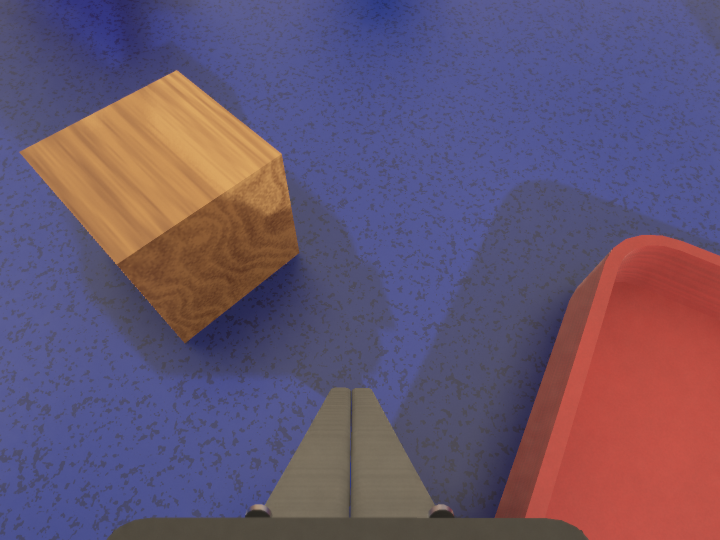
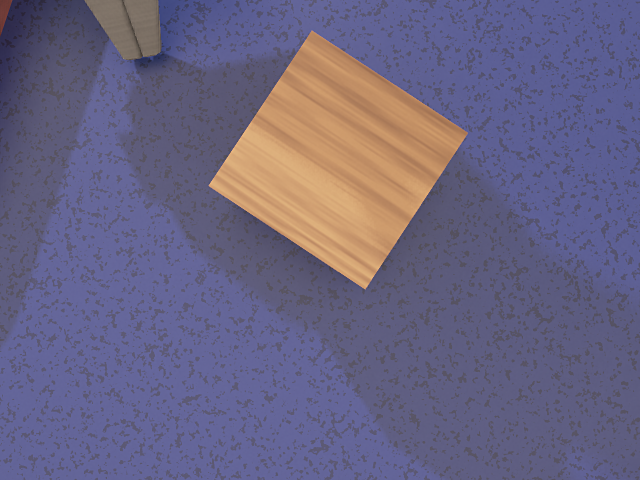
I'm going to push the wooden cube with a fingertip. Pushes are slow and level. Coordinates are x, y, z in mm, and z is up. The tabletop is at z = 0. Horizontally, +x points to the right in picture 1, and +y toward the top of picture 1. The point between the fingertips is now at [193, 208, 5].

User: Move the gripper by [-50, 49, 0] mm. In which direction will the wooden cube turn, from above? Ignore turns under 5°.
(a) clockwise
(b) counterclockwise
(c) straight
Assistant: c

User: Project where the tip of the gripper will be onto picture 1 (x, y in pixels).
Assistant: [224, 272]
